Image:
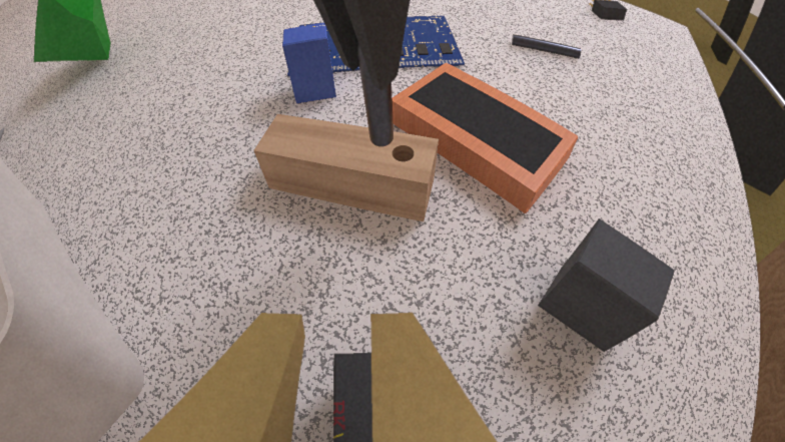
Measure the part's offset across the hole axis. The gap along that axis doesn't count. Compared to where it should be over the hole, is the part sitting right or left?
left
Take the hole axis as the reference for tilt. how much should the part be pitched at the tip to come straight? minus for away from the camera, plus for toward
+15°
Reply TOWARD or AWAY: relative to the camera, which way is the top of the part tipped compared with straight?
TOWARD
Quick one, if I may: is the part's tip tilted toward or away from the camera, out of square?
Away
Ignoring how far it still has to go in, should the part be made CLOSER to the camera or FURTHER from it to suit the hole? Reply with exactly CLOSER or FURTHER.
FURTHER
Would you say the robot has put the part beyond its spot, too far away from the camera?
No
